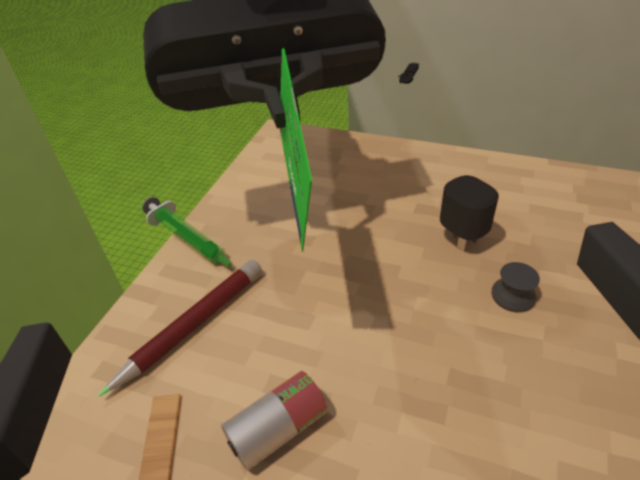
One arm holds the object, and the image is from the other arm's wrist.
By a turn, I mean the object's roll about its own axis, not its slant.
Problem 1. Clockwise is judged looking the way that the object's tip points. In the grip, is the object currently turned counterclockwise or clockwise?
counterclockwise

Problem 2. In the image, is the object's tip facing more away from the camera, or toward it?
toward
